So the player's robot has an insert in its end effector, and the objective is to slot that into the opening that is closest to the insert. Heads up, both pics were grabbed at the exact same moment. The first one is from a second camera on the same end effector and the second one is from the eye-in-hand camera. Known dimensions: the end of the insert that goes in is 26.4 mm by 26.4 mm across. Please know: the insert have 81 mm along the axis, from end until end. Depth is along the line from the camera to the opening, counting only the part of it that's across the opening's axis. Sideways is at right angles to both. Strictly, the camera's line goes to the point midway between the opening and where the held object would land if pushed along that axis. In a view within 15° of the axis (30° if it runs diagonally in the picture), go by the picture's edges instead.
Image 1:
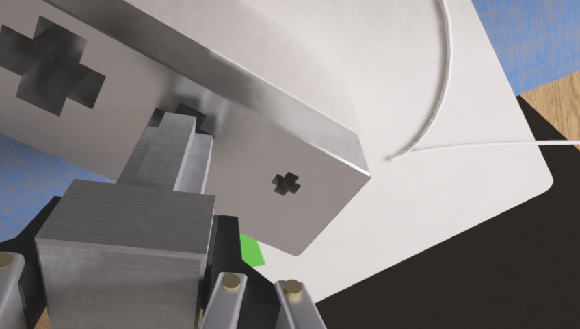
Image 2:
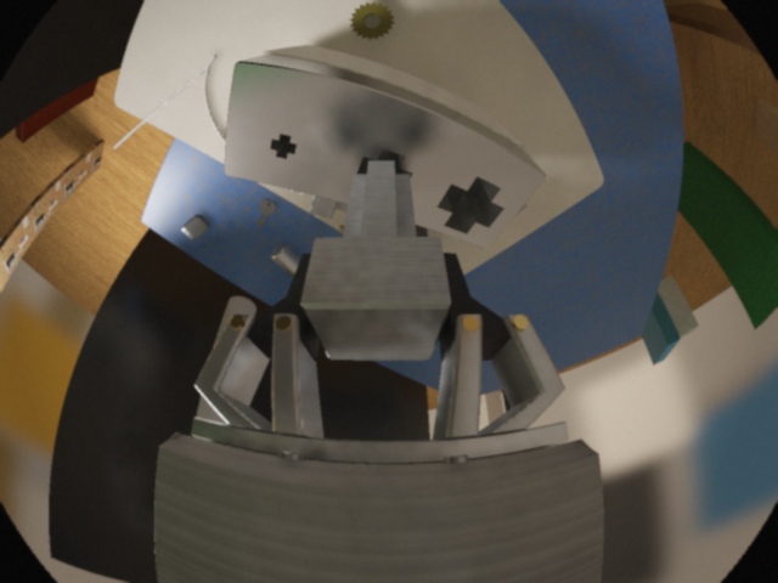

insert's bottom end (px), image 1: [179, 143]
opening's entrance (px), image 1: [180, 132]
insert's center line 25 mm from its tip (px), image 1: [167, 177]
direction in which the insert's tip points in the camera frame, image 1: [-0.06, -0.54, 0.84]
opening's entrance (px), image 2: [384, 174]
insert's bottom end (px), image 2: [382, 184]
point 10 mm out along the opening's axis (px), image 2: [384, 183]
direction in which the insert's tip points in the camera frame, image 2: [0.00, -0.82, 0.57]
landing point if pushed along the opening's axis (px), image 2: [382, 175]
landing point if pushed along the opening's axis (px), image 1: [183, 131]
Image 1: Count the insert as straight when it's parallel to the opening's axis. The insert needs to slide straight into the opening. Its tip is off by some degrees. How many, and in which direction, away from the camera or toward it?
3 degrees, away from the camera.
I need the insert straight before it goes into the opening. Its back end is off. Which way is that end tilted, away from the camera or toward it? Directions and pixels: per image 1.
Toward the camera.
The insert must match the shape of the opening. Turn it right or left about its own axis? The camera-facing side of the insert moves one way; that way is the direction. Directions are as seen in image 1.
right
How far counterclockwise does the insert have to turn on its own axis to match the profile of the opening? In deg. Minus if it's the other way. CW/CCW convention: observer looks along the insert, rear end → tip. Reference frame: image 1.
-22
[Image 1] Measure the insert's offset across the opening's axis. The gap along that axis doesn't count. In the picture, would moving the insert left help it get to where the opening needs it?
Yes
